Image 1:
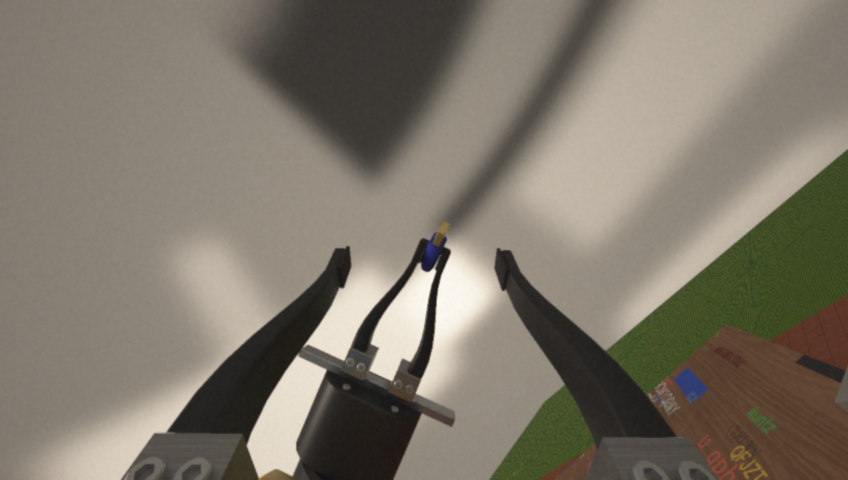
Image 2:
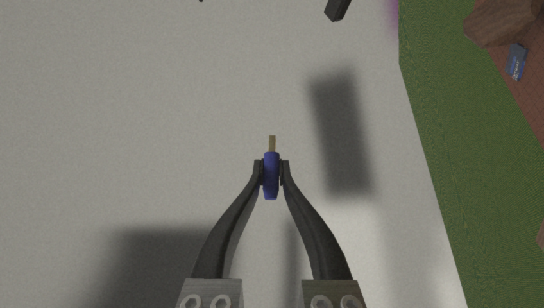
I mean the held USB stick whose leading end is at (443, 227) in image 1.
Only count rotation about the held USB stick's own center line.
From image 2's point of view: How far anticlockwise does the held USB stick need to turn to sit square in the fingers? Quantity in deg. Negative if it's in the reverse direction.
-3
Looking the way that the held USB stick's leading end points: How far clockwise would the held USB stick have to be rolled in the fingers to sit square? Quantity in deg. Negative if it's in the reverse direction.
+3
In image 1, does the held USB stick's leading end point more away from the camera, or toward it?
toward
